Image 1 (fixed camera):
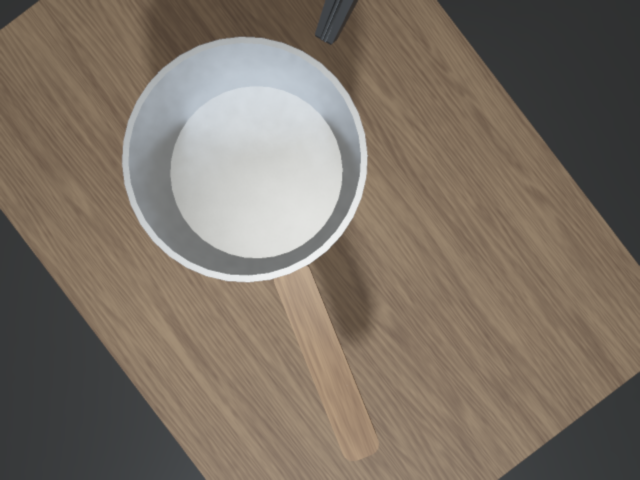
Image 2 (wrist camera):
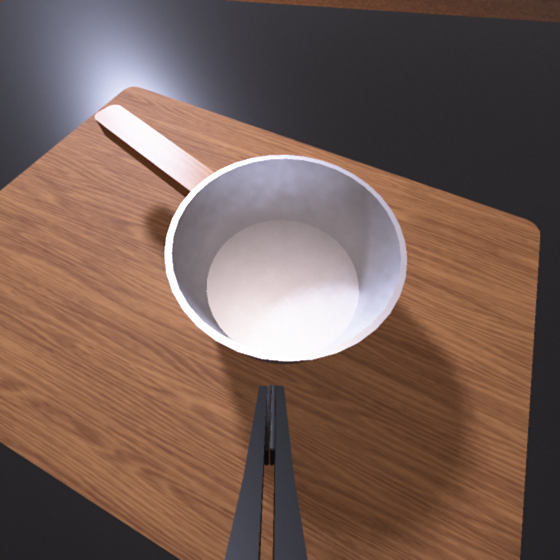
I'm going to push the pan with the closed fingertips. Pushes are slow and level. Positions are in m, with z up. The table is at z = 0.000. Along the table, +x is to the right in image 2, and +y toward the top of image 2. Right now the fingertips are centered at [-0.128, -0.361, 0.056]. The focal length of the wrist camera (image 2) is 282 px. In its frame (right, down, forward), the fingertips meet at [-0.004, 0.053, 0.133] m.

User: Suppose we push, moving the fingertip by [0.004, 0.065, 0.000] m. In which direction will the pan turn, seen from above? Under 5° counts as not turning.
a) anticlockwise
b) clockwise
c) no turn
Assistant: c

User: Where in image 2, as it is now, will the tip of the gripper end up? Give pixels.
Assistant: [279, 269]
